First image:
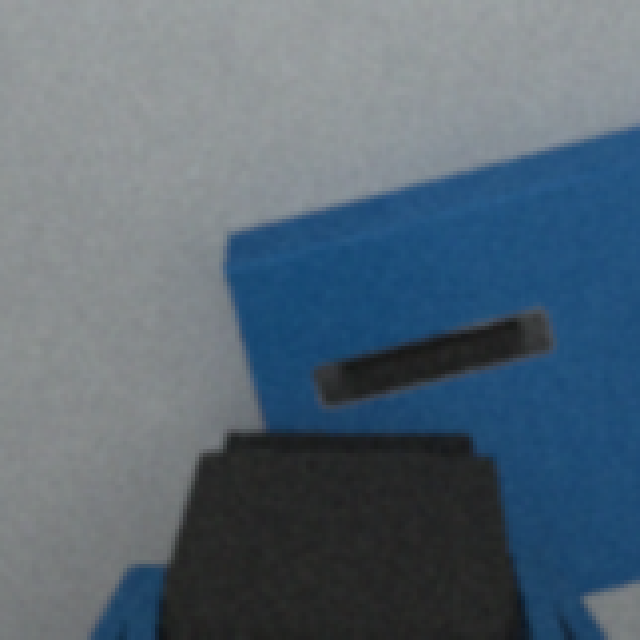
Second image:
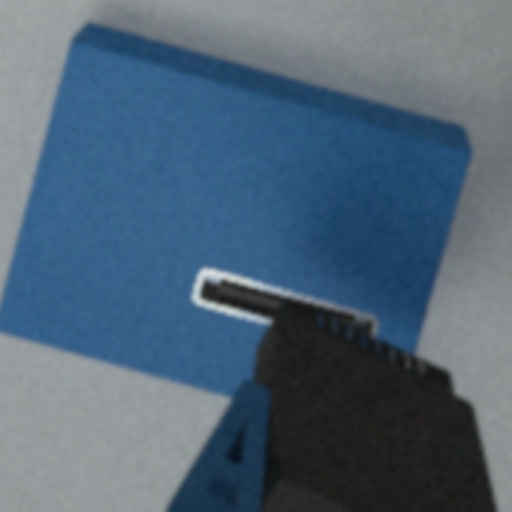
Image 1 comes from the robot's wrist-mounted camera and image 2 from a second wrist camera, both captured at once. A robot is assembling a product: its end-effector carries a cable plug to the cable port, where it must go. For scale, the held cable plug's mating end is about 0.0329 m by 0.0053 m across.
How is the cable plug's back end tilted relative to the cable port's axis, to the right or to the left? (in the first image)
Left

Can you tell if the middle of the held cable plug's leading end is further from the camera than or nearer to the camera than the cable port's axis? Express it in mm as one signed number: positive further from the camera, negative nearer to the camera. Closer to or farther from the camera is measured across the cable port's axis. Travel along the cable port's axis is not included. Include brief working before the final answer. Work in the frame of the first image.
The first image: leading end at x=348, y=452, cable port at x=433, y=359
The second image: leading end at x=363, y=345, cable port at x=285, y=309
Let g be the gap along the axis, d the offset away from the first image's camera, and s the offset to the right in the first image
s ≈ -13.1 mm
In the first image it looks 8.5 mm out along the axis: 0.53 g + 0.85 d + 0.06 s = 8.5
In the second image it looks 4.0 mm out along the axis: 0.54 g - 0.8 d - 0.25 s = 4.0
Solving: g = 9.1 mm, d = 5.2 mm
Final answer: 5.2

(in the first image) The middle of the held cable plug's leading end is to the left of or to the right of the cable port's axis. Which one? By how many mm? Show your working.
Leading end at x=348, y=452, cable port at x=433, y=359
Gap along the axis ≈ 9.1 mm
Pushed straight in, it lands at x=345, y=407
Its miss has a component of 93.2 px to the left
Scale that way ≈ 7.13 px/mm
Offset = 93.2 / 7.13 = 13.1 mm
Final answer: Left, 13.1 mm

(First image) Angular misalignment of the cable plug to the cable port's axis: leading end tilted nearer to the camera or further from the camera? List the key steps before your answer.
If it were straight, the cable plug would be seen about 35° from end-on
It's seen about 31° from end-on
Its back end leans 35 - 31 = 4° nearer to the camera, so its leading end points further from the camera
Final answer: Further

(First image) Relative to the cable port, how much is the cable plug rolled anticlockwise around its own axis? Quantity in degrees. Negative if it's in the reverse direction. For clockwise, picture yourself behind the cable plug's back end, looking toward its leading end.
-12

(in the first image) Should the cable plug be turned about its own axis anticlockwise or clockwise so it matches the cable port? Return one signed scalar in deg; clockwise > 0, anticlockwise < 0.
-12
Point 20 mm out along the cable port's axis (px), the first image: x=453, y=458
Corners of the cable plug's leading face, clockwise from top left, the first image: x=224, y=429, x=473, y=432, x=475, y=474, x=226, y=471
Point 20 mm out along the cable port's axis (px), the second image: x=277, y=388
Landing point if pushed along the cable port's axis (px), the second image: x=361, y=312

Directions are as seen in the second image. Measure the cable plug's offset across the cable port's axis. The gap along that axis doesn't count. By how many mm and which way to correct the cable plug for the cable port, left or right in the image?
14.1 mm left

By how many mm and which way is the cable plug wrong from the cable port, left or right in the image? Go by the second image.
14.1 mm right

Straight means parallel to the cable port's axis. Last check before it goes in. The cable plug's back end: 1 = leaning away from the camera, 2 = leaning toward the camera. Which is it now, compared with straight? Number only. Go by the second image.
1

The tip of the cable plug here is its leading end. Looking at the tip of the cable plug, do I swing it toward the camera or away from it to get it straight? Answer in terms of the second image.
Away
